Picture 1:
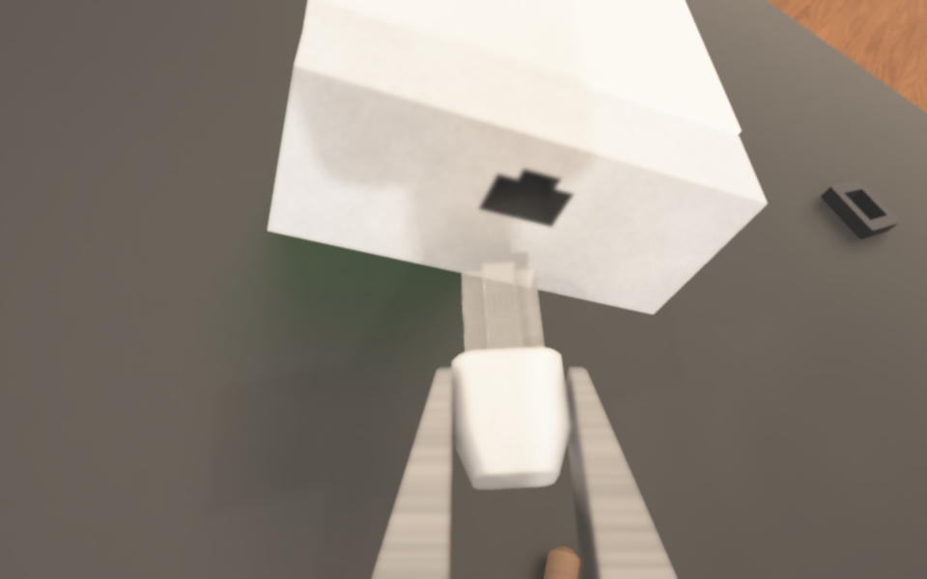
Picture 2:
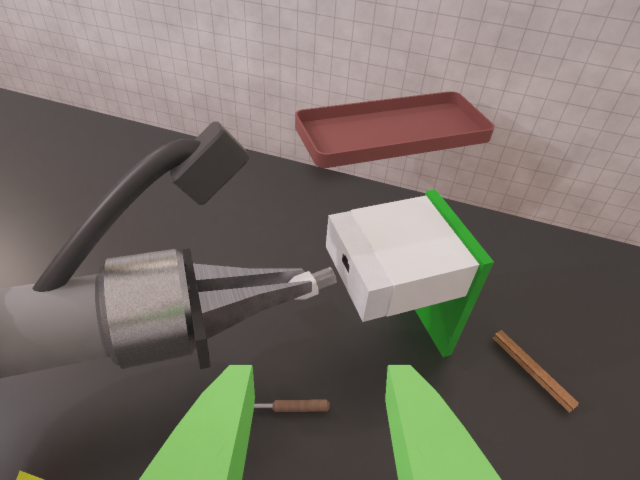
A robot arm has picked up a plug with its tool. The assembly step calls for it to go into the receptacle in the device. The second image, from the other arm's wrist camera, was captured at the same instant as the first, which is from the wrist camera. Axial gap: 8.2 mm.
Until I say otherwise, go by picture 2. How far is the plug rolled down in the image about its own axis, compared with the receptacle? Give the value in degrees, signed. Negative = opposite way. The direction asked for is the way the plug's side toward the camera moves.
-19.9
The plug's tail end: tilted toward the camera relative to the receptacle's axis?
no
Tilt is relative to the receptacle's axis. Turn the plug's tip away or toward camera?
away
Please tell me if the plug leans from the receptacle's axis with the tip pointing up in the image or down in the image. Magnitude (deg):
up, 8.3°
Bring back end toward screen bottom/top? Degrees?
Toward screen top, 8.3°
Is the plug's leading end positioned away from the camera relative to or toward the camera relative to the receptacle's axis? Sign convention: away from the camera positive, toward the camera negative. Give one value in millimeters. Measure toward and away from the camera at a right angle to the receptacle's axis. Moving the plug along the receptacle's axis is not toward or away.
9
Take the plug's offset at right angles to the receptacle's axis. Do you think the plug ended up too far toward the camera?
No
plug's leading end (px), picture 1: (497, 280)
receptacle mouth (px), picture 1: (525, 201)
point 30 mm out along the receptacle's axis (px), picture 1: (542, 365)
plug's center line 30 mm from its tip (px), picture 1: (513, 465)
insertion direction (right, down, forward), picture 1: [-0.01, -0.80, 0.60]
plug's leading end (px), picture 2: (333, 274)
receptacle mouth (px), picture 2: (345, 263)
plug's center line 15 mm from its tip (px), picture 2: (313, 282)
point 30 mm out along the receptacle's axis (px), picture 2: (304, 272)
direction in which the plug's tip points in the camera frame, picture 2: [0.91, -0.34, 0.24]
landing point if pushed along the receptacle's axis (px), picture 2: (343, 272)
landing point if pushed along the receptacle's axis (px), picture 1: (495, 242)
